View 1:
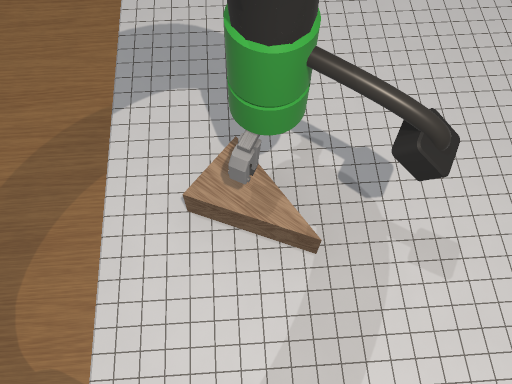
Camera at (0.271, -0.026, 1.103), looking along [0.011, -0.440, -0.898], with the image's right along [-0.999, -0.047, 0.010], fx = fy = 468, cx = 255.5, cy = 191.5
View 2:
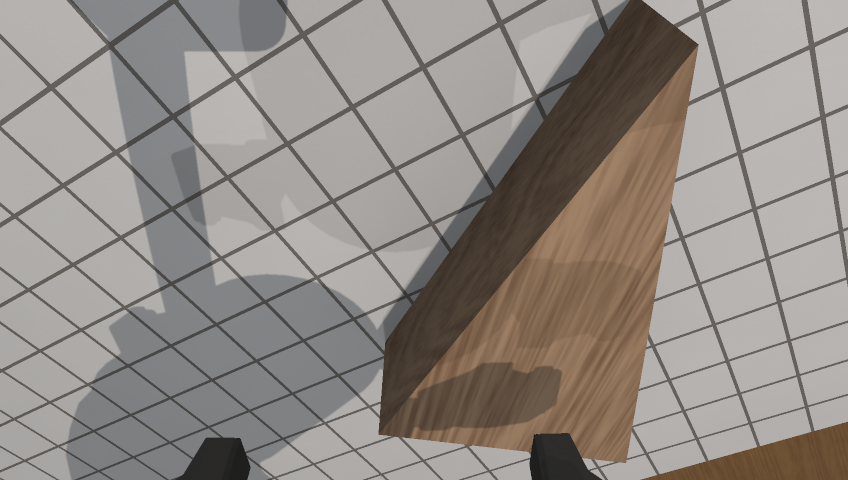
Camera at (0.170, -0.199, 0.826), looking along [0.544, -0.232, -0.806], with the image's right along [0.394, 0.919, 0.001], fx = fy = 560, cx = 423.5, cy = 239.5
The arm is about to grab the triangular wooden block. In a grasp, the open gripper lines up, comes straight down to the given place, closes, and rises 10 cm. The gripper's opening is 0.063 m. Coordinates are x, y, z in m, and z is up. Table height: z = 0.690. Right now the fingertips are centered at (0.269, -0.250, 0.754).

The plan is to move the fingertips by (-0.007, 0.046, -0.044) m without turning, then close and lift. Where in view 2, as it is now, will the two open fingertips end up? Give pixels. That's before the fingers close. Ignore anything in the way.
(424, 244) and (668, 240)

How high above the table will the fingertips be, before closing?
0.020 m

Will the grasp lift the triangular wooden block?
Yes.
